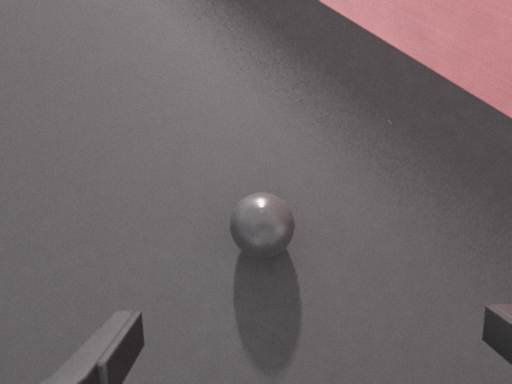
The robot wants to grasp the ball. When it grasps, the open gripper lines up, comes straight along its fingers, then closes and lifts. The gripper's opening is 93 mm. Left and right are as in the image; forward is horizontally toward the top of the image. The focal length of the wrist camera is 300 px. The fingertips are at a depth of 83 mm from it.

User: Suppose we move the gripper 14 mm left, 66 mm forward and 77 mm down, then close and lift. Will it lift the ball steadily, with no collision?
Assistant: Yes

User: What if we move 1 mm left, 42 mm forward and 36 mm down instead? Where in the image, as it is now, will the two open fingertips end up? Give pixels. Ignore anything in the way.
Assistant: [186, 237] and [392, 233]
